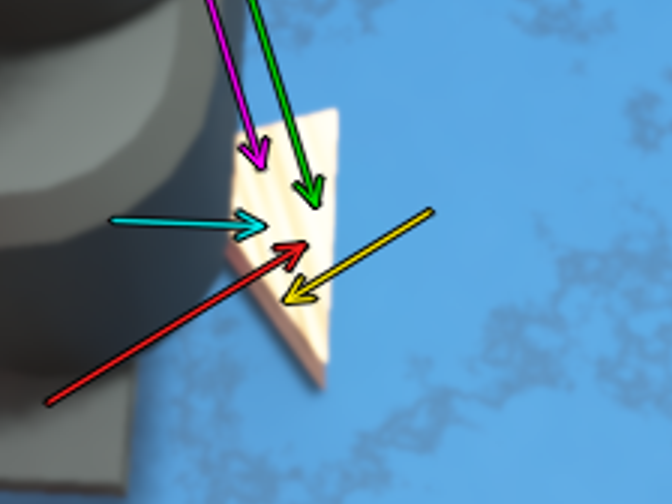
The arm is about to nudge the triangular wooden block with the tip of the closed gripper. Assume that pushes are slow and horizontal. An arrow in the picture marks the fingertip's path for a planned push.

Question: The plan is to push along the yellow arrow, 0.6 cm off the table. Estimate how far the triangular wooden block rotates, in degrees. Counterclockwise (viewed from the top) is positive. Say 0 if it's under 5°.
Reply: -28
